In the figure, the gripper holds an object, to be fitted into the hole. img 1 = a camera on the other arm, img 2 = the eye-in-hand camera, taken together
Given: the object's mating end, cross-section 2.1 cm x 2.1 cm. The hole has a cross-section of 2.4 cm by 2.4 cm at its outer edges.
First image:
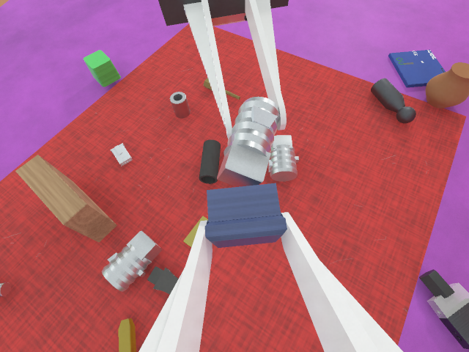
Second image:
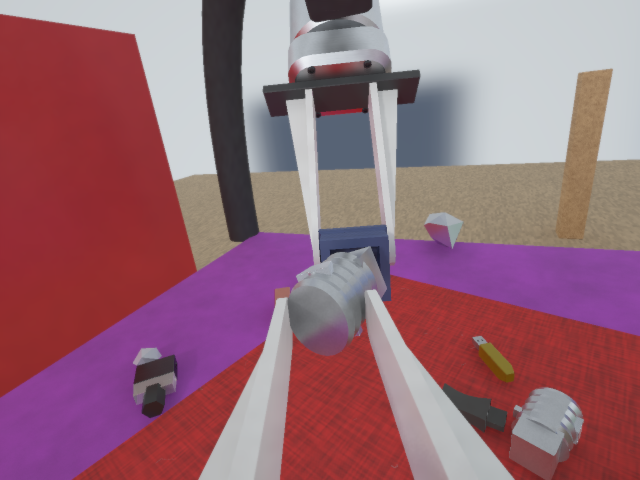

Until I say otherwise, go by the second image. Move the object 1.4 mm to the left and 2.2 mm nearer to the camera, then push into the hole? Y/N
No. That move goes the wrong way. Tilt the object's back end 22° to the right, pivoting on its tip. Turn it 19° clockwise, as seen from its back end. Move the object 1.4 mm to the left and 2.2 mm further from the camera. Then push it straight in.
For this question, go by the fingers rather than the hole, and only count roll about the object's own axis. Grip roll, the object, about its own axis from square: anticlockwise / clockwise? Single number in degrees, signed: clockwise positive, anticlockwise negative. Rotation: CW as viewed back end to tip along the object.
-19
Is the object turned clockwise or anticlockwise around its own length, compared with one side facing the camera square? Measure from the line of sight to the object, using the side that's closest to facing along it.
clockwise
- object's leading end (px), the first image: [238, 180]
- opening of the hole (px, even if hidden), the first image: [241, 196]
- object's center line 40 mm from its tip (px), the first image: [257, 121]
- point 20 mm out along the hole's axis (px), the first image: [238, 162]
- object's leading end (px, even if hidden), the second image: [358, 272]
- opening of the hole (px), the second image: [355, 271]
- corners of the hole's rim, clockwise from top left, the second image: [329, 249], [379, 246], [381, 292], [333, 295]
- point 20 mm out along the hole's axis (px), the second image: [358, 286]
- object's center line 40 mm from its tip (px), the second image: [324, 312]
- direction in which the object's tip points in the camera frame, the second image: [0.41, -0.28, 0.87]
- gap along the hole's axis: 8.0 mm
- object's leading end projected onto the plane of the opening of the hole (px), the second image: [357, 266]
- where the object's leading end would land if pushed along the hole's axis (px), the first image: [239, 195]
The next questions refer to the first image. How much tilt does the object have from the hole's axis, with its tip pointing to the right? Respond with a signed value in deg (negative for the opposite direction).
-22
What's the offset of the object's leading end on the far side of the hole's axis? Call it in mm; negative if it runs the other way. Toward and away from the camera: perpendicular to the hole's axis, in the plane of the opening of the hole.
-2.3
